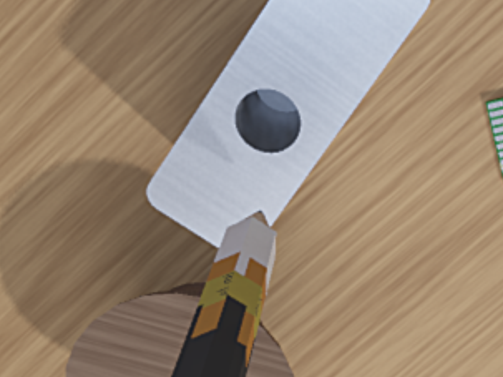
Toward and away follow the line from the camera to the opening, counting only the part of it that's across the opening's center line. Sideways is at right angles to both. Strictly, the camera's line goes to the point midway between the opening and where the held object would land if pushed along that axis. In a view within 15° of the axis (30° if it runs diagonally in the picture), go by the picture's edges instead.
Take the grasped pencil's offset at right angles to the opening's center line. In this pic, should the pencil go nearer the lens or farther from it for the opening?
Nearer
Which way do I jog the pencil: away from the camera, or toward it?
toward
